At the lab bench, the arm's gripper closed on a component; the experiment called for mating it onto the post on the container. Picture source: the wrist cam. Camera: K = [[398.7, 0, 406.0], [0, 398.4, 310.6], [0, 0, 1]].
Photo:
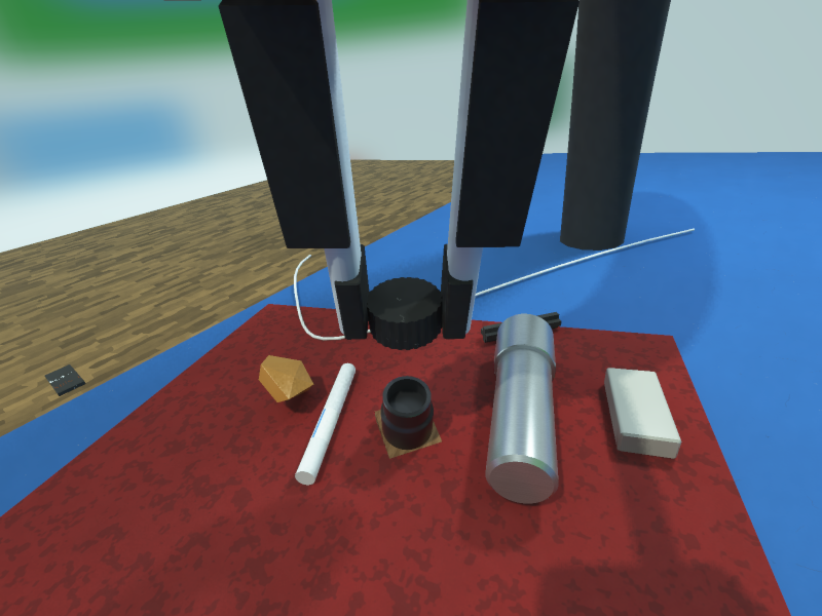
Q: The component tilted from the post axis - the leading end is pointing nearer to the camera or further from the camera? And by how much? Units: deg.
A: Nearer, 6°
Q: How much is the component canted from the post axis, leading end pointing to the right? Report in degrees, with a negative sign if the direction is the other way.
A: +2
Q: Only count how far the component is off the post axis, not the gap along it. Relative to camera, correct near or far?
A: Near
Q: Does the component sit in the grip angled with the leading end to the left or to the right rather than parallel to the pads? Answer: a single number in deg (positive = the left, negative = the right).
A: -2
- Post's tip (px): (406, 395)
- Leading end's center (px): (405, 324)
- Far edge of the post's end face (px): (406, 376)
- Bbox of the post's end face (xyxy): [383, 376, 430, 416]
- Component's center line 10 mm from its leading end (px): (404, 307)
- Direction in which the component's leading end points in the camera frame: [0.05, 0.78, 0.62]
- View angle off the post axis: 33°
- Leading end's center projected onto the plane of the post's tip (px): (406, 381)
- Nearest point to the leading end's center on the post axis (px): (405, 339)
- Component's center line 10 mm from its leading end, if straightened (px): (405, 309)
